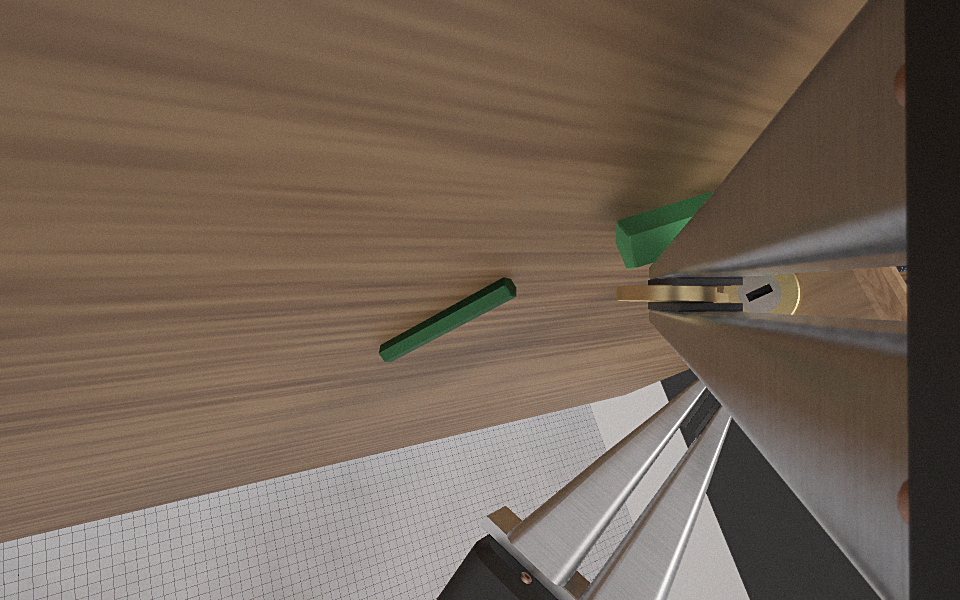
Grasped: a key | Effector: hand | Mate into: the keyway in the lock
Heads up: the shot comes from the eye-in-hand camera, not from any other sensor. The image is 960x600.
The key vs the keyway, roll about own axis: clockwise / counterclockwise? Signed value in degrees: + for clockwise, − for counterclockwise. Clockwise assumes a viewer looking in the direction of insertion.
25
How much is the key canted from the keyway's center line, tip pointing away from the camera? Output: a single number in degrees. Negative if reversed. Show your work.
Tip at x=724, y=298
30 mm back along its center line: x=678, y=295
If it were straight, that would be at x=675, y=298
The difference has a component of 2.8 px closer to the camera
At about 3.35 px/mm, that's 2.8 / 3.35 = 0.8 mm
Its rear end leans asin(0.8 / 30) = 2° that way, so its tip points farther from the camera
Answer: 2
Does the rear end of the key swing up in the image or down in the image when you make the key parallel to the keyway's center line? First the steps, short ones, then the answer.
Tip at x=724, y=298
30 mm back along its center line: x=678, y=295
If it were straight, that would be at x=675, y=298
The difference has a component of 3.7 px up in the image
At about 3.6 px/mm, that's 3.7 / 3.6 = 1.0 mm
Its rear end leans asin(1.0 / 30) = 2° that way, so its tip points down in the image
Answer: Down
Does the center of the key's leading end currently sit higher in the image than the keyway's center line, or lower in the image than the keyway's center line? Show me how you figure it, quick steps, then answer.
Tip at x=724, y=298, keyway at x=759, y=292
Gap along the axis ≈ 26.3 mm
Pushed straight in, it lands at x=759, y=297
Its miss has a component of 4.8 px down in the image
Scale that way ≈ 2.89 px/mm
Offset = 4.8 / 2.89 = 1.7 mm
Answer: Lower
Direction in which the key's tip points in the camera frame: [0.73, 0.03, 0.68]
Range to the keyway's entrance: 21.5 cm
